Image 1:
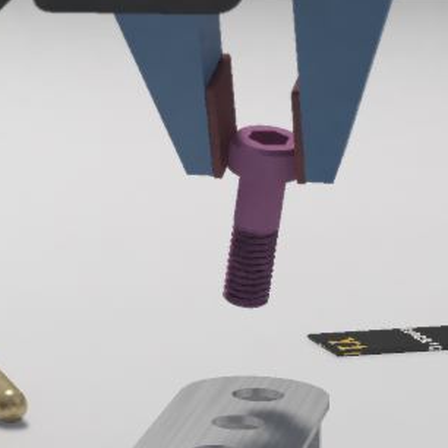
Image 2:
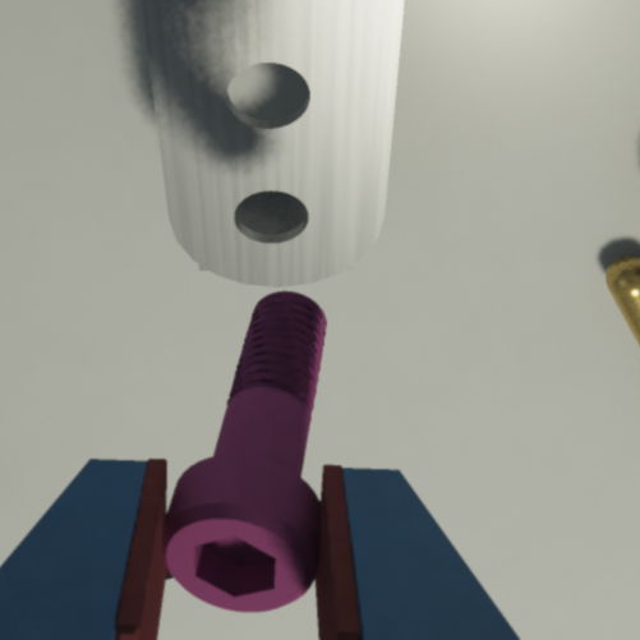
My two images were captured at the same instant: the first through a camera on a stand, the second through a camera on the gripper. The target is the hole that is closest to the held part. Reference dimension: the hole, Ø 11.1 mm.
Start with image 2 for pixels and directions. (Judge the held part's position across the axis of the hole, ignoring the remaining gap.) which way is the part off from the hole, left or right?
right

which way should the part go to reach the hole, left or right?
left

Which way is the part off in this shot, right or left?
It's off to the right.

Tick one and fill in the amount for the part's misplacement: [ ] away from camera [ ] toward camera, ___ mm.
Toward camera, 3.6 mm

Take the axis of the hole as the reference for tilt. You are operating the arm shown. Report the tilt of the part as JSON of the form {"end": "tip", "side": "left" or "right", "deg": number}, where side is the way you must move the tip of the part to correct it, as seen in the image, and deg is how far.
{"end": "tip", "side": "left", "deg": 9}

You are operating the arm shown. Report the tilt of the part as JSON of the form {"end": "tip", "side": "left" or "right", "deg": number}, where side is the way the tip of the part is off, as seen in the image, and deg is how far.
{"end": "tip", "side": "right", "deg": 9}

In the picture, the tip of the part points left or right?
right

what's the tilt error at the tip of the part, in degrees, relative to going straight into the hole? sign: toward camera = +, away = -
-12°

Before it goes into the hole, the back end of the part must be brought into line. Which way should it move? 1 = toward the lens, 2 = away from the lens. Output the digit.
2

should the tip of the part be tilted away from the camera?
no
